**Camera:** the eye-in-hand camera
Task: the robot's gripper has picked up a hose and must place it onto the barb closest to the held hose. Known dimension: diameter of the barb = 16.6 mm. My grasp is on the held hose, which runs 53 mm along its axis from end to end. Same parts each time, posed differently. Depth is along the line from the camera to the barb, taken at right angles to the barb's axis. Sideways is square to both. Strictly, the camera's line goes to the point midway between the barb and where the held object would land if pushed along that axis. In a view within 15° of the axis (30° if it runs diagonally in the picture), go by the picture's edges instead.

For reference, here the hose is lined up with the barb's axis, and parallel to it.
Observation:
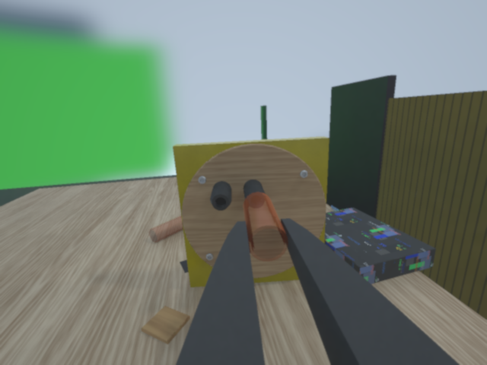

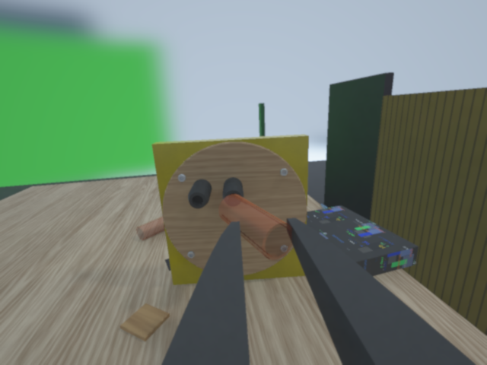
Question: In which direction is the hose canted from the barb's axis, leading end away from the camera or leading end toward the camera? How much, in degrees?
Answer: 1° away

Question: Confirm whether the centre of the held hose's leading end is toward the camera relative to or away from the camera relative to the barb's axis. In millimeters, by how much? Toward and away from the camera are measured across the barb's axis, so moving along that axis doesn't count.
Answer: 1.4 mm away

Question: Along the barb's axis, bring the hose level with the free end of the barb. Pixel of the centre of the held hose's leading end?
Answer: (231, 200)

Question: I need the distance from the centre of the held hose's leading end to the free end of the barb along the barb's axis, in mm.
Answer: 15.4

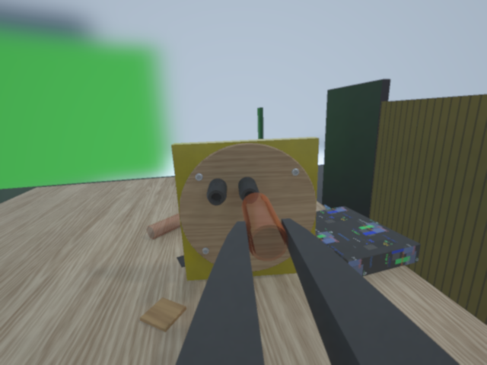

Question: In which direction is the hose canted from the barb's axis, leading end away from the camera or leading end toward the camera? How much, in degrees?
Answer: 0°

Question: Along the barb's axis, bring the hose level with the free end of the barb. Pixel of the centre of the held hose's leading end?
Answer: (253, 196)

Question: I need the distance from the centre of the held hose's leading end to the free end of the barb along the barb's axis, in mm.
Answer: 22.7

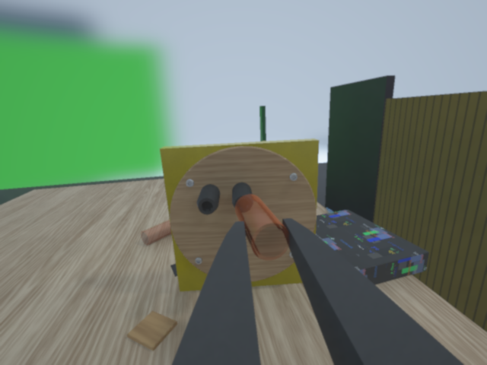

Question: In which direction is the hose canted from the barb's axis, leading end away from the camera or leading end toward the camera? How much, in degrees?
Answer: 1° away

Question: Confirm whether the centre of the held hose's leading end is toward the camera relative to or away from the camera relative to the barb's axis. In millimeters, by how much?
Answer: 0.6 mm away

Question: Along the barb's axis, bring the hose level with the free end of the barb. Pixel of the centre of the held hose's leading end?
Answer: (248, 204)

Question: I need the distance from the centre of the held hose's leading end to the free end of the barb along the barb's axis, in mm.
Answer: 7.4

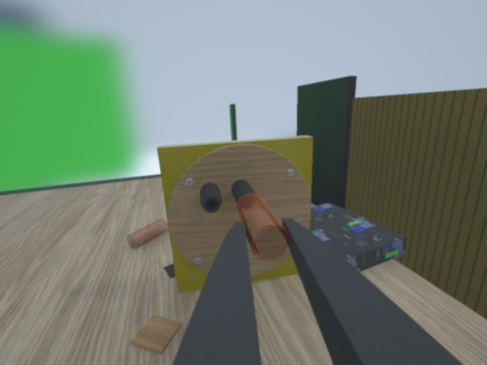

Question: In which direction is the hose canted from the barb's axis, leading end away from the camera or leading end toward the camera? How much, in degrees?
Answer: 1° away

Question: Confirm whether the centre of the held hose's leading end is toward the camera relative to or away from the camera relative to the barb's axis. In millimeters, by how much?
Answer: 0.1 mm away

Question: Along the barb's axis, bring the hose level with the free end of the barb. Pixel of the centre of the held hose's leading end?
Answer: (247, 201)

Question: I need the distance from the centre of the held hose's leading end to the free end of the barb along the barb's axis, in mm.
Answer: 10.9

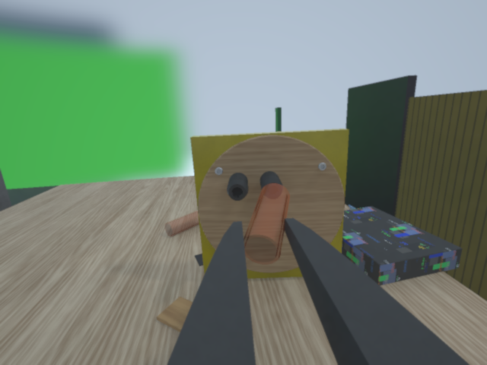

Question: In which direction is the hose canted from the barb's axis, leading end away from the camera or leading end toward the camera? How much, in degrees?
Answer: 9° toward

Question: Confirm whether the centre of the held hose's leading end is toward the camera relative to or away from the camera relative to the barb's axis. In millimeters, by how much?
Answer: 0.1 mm toward

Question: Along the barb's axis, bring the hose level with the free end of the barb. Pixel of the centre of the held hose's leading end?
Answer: (273, 190)

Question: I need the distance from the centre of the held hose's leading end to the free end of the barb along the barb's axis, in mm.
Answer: 11.9

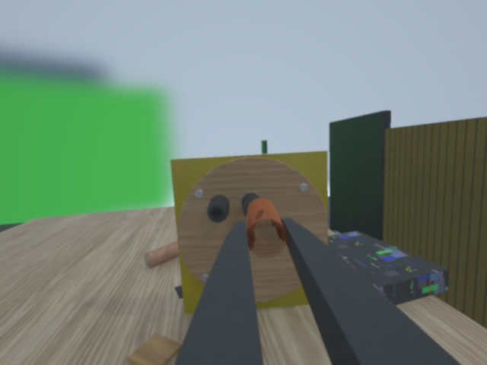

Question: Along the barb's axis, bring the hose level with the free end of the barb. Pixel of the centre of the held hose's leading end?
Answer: (260, 211)

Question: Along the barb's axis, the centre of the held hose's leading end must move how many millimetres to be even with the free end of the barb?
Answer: Unclear from this far: roughly 0 to 11 mm. A closer look would help.

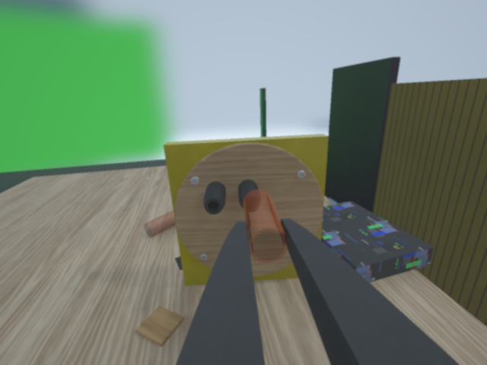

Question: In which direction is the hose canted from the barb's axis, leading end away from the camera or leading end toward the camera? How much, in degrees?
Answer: 0°

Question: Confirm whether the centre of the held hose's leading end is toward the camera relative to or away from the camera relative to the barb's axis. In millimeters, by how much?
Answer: 1.5 mm toward

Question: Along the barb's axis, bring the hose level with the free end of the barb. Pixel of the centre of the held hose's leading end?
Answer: (257, 200)

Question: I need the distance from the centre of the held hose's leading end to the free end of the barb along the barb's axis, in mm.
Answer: 3.1
